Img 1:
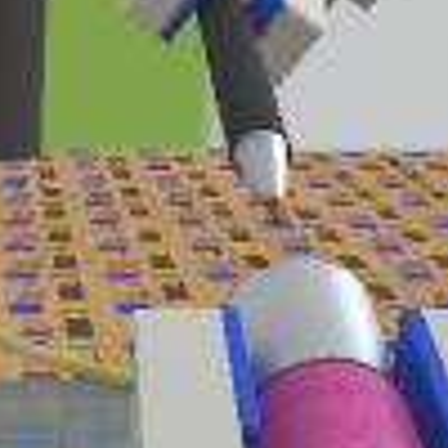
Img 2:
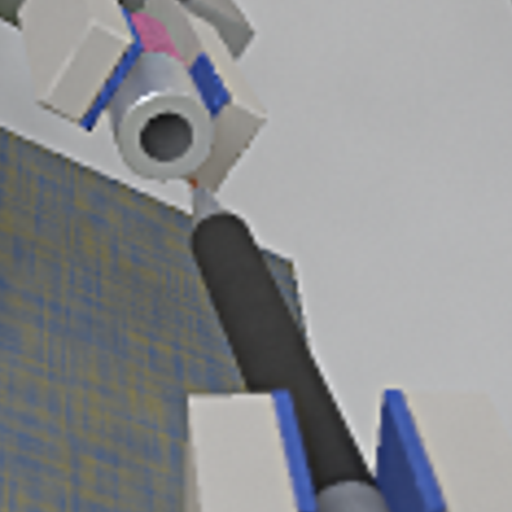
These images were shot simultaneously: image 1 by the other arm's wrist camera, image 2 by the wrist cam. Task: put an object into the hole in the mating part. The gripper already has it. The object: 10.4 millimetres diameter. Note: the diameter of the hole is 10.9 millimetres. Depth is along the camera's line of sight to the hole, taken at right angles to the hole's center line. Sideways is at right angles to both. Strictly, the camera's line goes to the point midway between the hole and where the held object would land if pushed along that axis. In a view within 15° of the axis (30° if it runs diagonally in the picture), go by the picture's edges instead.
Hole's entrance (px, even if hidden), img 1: (297, 321)
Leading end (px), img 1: (279, 222)
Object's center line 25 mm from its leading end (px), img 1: (258, 148)
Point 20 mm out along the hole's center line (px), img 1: (278, 246)
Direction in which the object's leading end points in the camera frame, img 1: [0.01, 0.46, -0.89]
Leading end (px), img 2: (192, 179)
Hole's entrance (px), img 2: (166, 137)
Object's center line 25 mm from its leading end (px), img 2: (222, 246)
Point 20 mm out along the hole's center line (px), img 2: (185, 181)
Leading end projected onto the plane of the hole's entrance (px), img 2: (170, 127)
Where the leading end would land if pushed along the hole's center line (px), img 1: (302, 308)
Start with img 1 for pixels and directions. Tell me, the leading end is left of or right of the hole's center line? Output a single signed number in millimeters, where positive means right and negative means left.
1.1
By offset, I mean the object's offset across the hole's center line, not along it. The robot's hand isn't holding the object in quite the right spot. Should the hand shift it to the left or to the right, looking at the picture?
It should shift it to the left.
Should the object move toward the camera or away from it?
away
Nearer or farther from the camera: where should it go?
farther
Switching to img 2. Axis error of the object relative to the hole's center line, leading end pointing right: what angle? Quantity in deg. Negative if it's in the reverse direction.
0
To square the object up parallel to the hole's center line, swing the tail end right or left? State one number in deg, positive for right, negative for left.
0
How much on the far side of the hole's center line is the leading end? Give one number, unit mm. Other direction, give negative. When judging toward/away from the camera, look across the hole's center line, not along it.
-1.6
